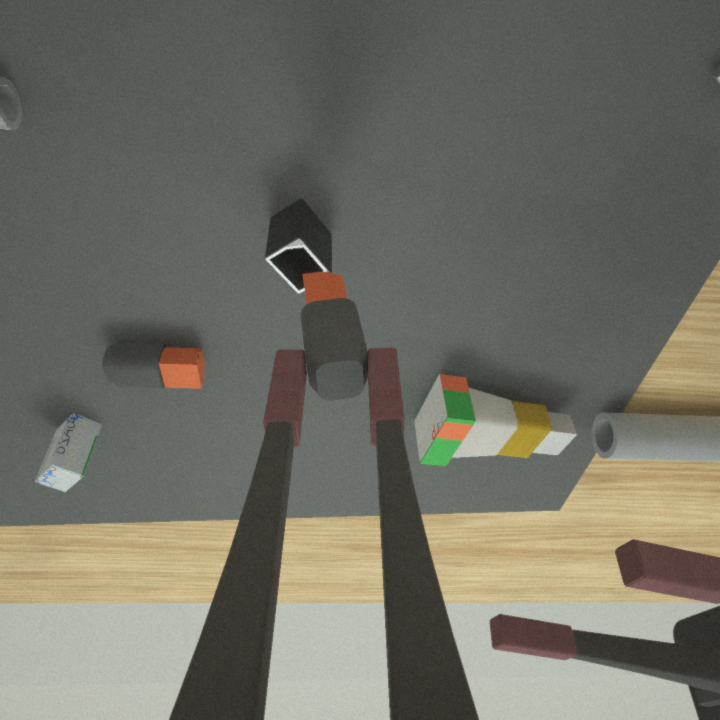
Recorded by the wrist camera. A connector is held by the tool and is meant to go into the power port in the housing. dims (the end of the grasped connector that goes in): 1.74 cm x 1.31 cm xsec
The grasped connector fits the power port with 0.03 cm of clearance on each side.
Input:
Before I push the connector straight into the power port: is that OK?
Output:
No. Tilt the connector's tail end 6 degrees left and 5 degrees away from the camera, pivoting on its tip. Roll it 31 degrees counterclockwise, as seen from its tail end. Move the connector 9.3 mm left and 3.4 mm away from the camera. Then guide it straight in.
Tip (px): [324, 292]
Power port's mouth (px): [298, 267]
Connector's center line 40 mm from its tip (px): [338, 372]
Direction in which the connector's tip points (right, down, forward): [-0.15, -0.67, 0.73]
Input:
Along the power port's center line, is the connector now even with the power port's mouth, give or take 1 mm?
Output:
No
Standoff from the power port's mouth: 17.8 mm
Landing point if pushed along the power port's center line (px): [324, 261]
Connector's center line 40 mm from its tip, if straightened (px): [323, 381]
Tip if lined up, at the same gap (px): [297, 299]
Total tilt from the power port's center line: 8 degrees
